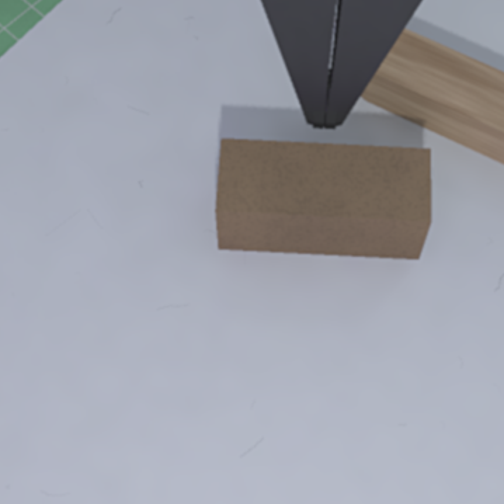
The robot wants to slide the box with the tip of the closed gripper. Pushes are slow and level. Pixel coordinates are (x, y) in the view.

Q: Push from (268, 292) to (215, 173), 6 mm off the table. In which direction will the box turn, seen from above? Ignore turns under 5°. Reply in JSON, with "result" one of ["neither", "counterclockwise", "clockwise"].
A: {"result": "clockwise"}
